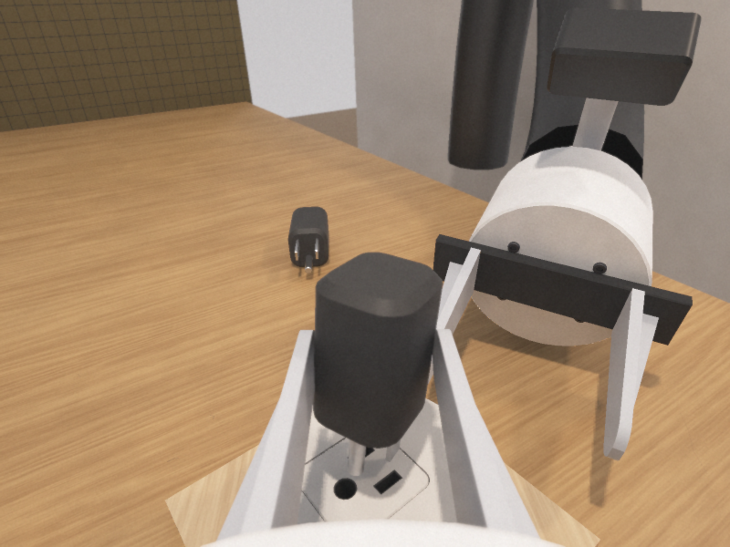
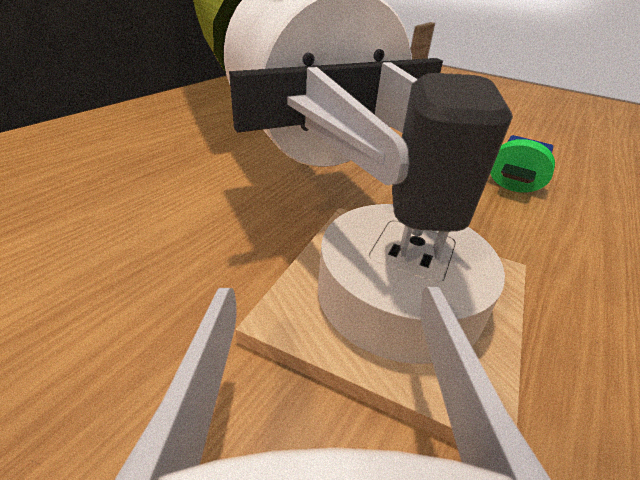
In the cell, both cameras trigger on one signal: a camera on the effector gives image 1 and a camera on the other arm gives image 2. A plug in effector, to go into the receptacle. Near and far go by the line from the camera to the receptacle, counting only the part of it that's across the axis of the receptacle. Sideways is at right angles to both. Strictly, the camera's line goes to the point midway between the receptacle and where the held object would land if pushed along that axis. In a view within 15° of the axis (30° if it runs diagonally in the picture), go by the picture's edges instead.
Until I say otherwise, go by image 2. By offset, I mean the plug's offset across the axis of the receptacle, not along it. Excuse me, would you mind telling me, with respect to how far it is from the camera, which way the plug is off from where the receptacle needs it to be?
Too near the camera
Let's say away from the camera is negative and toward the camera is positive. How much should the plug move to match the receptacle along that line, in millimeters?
-3.2 mm
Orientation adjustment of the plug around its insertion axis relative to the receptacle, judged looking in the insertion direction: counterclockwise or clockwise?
clockwise
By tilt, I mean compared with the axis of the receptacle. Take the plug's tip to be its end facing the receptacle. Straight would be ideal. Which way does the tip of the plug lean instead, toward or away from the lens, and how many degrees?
Away from the lens, 8°
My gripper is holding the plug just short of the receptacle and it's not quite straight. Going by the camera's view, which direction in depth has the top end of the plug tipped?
Toward the camera
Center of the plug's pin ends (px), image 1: (365, 457)
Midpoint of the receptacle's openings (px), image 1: (361, 477)
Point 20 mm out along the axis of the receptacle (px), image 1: (358, 431)
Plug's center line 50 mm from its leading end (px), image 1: (378, 311)
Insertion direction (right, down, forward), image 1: [0.03, 0.86, 0.51]
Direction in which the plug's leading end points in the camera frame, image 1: [-0.06, 0.91, 0.42]
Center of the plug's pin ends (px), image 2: (417, 243)
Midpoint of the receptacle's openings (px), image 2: (413, 248)
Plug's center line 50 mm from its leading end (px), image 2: (451, 125)
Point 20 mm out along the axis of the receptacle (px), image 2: (425, 206)
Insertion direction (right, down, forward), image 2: [-0.07, 0.80, 0.60]
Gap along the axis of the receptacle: 5.2 mm
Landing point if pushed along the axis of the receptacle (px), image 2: (415, 253)
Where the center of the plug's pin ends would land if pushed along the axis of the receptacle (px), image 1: (366, 468)
